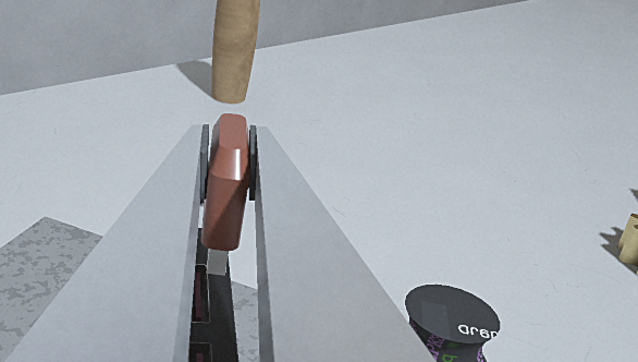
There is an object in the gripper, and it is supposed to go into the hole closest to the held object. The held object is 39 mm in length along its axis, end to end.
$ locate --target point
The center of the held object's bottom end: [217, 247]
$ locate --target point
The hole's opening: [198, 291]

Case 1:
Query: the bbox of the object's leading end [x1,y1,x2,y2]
[206, 221, 226, 276]

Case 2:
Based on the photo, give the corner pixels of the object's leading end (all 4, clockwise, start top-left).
[209, 221], [226, 223], [225, 276], [206, 274]

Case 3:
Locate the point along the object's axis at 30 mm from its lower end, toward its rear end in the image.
[229, 159]

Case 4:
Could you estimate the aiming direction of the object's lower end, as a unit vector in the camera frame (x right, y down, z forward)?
[-0.11, 0.87, 0.48]

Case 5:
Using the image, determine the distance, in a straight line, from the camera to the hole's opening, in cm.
22.7 cm

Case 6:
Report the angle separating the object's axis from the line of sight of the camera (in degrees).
57 degrees

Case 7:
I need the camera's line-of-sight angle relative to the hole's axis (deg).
53 degrees

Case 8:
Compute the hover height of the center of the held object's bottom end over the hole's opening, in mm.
16 mm

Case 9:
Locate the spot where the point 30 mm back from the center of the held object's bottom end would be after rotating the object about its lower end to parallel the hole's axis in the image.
[226, 159]

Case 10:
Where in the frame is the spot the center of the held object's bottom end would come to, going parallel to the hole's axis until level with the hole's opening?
[212, 290]

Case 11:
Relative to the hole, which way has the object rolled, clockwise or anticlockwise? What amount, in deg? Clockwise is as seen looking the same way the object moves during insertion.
clockwise, 4 degrees

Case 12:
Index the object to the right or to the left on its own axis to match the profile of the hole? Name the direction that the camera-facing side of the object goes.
right

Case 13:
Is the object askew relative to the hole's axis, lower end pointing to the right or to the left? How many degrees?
left, 1 degree

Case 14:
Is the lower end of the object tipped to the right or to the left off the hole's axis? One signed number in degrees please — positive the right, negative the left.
-1

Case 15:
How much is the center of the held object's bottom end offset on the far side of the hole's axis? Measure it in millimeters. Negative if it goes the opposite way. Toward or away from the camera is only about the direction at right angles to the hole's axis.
1

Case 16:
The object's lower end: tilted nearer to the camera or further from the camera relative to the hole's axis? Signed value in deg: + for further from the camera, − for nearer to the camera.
0
